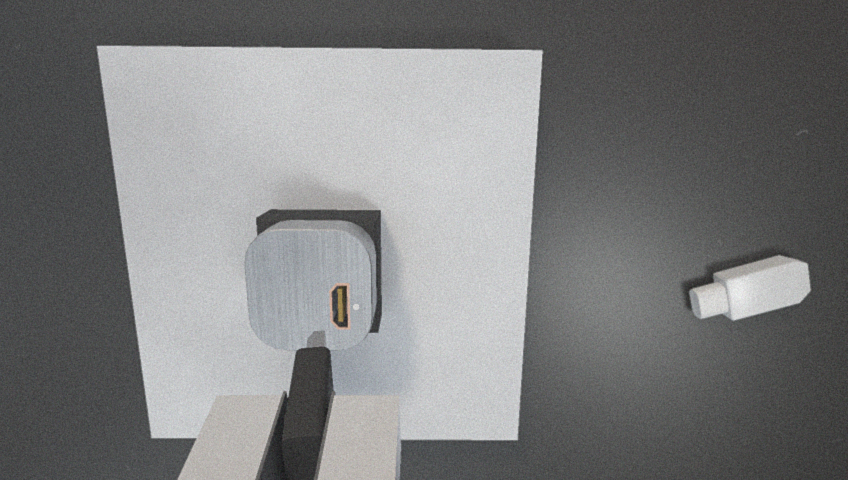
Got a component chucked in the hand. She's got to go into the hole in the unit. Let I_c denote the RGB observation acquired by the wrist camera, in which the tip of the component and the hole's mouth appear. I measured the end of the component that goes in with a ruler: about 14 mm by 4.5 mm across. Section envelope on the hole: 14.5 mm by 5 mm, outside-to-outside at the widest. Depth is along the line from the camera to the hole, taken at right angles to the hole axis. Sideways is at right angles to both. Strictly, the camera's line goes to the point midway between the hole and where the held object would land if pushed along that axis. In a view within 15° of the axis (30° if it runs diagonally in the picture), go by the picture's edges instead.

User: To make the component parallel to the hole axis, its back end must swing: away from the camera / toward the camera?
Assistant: toward

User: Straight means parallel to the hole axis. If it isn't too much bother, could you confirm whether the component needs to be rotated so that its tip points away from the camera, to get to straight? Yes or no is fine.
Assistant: Yes

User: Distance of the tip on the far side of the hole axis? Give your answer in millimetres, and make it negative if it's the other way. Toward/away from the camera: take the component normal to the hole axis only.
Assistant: -0.9

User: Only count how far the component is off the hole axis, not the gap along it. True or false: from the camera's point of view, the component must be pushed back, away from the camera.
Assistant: True
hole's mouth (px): [339, 306]
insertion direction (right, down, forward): [0.00, -0.23, 0.97]
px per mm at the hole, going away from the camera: 2.9
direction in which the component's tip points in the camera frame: [-0.13, -0.42, 0.90]
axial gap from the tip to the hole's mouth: 33.7 mm
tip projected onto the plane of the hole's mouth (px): [339, 303]
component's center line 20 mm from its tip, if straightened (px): [298, 397]
